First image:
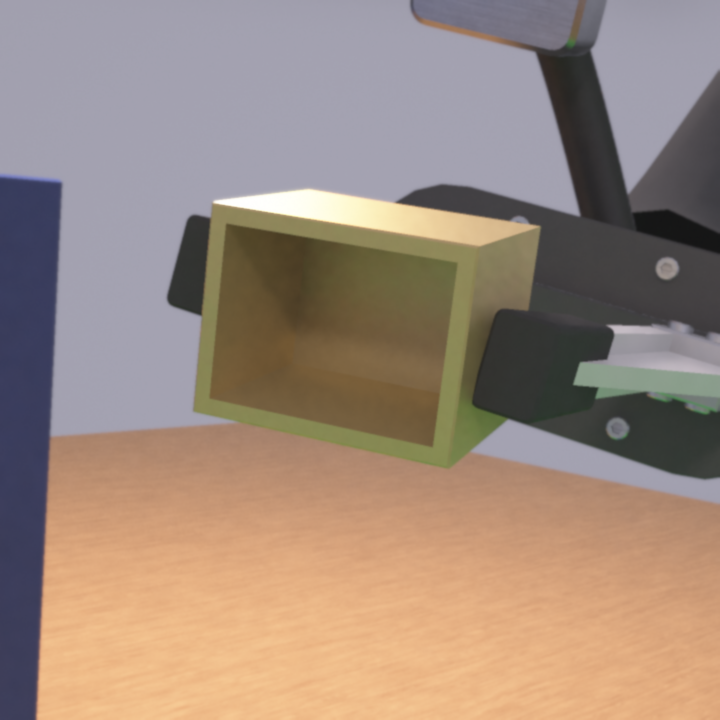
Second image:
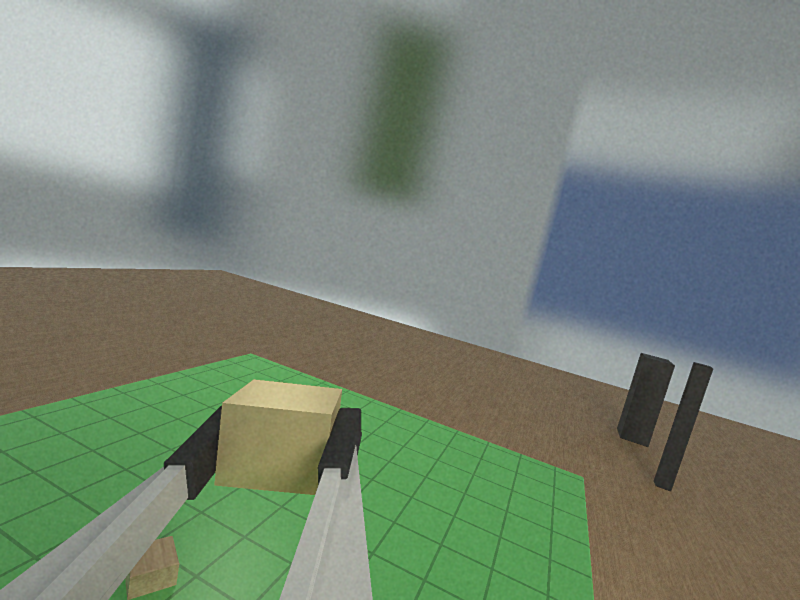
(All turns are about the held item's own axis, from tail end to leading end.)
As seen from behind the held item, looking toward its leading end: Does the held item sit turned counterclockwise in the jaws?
no
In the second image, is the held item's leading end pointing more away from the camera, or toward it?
away
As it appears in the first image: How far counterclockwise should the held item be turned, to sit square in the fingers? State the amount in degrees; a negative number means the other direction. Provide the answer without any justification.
-6
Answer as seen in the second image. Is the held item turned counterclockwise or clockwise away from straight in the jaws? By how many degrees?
clockwise, 6°
